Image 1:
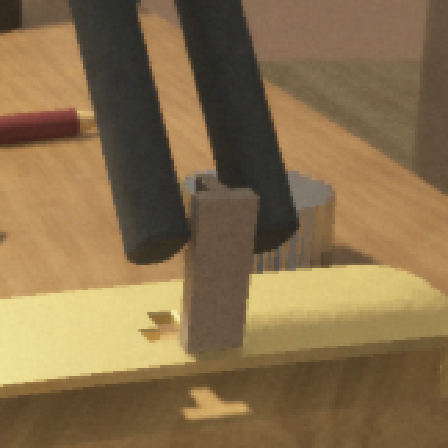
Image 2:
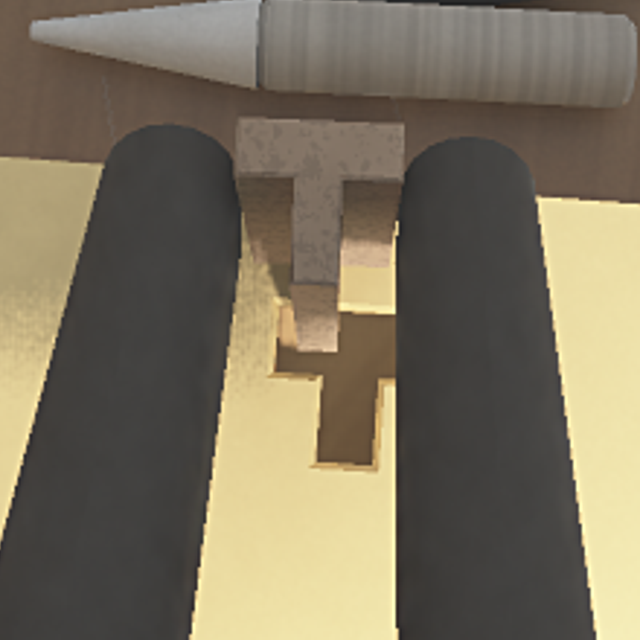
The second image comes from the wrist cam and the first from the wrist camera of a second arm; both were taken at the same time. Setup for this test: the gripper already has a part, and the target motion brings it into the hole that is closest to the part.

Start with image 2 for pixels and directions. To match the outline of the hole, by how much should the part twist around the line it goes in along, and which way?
Clockwise, 2°.
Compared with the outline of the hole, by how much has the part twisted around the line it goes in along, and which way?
Anticlockwise, 2°.
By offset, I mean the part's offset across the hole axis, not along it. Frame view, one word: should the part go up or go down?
down
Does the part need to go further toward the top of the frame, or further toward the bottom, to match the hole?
Further toward the bottom
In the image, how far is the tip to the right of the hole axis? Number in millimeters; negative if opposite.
-2.6
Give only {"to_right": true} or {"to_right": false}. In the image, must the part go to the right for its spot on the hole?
{"to_right": true}
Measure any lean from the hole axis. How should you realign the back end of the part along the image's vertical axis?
Tilt it down
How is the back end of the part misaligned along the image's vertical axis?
Tilted up
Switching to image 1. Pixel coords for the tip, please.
(202, 336)
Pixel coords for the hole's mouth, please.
(171, 325)
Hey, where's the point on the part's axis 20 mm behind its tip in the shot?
(211, 245)
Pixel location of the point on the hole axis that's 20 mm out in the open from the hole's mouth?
(175, 232)
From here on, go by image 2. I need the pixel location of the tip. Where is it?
(320, 284)
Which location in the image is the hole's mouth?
(349, 386)
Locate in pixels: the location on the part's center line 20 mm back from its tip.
(318, 238)
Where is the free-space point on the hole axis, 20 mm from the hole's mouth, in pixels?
(351, 379)
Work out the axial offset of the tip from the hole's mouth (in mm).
0.7
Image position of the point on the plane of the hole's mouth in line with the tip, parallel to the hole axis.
(320, 285)
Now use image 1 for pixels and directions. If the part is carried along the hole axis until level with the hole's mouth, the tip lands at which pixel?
(202, 340)
